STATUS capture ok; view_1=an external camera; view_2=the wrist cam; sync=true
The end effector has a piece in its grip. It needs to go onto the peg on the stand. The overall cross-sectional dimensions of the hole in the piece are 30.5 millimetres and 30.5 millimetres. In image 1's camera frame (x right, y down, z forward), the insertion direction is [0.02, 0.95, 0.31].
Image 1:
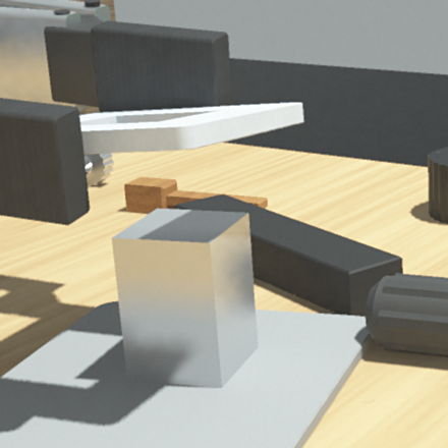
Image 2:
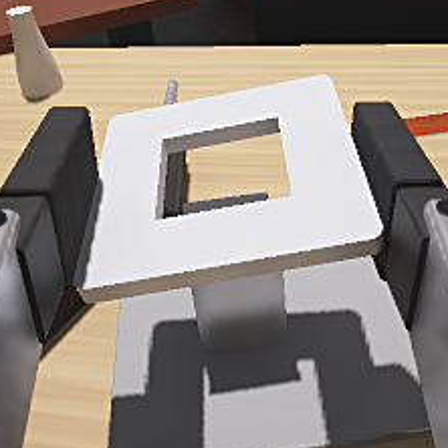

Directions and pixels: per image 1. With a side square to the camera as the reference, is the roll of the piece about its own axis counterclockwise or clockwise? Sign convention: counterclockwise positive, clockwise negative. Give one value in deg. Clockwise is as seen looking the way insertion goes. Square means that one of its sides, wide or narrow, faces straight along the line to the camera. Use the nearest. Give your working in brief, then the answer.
Across its lower end, its midline runs from (29, 144) to (255, 134)
Square to the camera, that would run from (2, 151) to (267, 128)
So it's rolled about 32° clockwise
=> -32

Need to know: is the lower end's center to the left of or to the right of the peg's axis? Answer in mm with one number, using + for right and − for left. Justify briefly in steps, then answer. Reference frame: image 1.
Lower end at (138, 139), peg at (182, 224)
Gap along the axis ≈ 21.4 mm
Pushed straight on, it lands at (147, 223)
Its miss has a component of 34.9 px left
Scale that way ≈ 4.13 px/mm
Offset = 34.9 / 4.13 = 8.5 mm
=> -8.5

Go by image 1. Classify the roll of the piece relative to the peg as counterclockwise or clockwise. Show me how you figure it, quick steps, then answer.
Across its lower end, its midline runs from (29, 144) to (255, 134)
Matched to the peg, that would run from (23, 145) to (259, 133)
So it's rolled about 4° clockwise
=> clockwise

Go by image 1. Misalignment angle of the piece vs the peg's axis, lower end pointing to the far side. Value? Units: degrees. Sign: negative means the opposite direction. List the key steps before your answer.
If it were straight, the piece would be seen about 78° from end-on
It's seen about 86° from end-on
Its upper end leans 86 - 78 = 8° to the far side, so its lower end points to the near side
=> -8

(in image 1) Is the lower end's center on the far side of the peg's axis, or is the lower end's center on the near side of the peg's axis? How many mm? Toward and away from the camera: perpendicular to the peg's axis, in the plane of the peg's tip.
far side, 3.8 mm

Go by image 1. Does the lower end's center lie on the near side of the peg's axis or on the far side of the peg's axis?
far side

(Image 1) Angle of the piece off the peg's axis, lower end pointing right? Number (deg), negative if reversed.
1

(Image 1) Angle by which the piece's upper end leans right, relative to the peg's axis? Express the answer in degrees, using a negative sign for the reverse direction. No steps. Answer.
-1

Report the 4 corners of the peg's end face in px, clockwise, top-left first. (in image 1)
(111, 237), (157, 208), (248, 212), (209, 243)

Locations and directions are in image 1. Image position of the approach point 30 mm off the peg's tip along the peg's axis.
(171, 105)

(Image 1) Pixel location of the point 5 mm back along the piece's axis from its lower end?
(136, 118)

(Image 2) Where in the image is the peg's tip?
(229, 224)

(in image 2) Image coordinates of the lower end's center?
(225, 180)

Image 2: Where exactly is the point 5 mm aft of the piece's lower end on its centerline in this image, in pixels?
(221, 164)

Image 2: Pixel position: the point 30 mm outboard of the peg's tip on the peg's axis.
(217, 131)

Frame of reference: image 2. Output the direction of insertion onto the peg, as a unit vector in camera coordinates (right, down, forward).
[0.08, 0.82, 0.56]

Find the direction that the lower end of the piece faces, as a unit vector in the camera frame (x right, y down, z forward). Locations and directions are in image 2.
[0.19, 0.76, 0.63]

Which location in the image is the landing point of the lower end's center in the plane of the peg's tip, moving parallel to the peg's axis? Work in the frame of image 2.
(233, 246)
